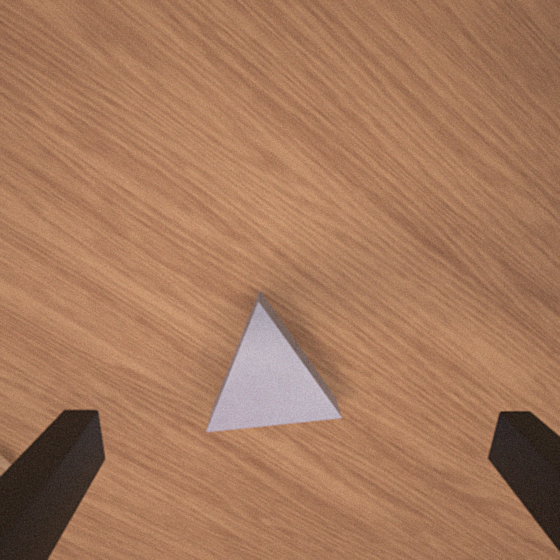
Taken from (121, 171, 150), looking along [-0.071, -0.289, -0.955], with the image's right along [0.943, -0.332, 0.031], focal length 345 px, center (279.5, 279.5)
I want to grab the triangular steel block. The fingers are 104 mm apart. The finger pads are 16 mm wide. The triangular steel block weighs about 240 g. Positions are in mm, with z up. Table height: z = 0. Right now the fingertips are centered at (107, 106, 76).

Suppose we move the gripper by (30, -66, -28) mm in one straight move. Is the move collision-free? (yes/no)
yes

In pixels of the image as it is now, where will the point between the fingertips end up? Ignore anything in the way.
(421, 489)

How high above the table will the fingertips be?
48 mm

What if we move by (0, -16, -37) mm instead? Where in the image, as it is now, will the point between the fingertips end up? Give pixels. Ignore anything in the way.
(306, 397)

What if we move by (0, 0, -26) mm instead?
(294, 379)

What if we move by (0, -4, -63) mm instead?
(291, 339)

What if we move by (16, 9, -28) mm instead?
(331, 338)
